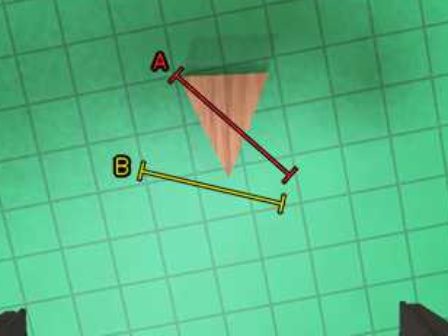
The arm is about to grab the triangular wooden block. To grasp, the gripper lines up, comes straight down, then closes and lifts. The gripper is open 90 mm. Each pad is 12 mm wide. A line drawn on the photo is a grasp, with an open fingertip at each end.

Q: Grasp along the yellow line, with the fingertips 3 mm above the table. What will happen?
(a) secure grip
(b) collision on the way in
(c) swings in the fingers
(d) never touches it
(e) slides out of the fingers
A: d
